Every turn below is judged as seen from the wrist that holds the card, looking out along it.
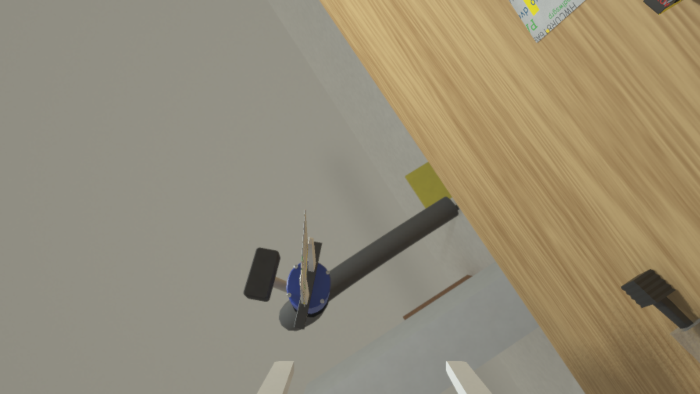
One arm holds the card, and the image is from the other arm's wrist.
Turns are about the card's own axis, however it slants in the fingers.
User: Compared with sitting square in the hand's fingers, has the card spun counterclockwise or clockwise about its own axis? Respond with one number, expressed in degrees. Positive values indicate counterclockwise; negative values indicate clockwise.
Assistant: -9.5
